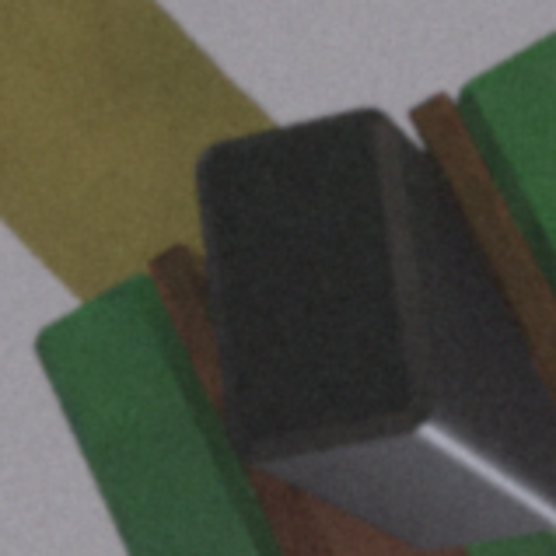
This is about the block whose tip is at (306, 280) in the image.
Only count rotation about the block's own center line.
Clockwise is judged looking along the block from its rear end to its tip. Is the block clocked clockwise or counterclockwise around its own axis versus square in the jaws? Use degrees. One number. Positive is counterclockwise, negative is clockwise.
18
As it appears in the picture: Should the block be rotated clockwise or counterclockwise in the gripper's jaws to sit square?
counterclockwise
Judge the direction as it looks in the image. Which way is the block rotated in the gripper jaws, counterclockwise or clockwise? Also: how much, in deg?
clockwise, 18 deg
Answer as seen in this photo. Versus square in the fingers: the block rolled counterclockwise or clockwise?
clockwise
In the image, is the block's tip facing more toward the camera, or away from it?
toward
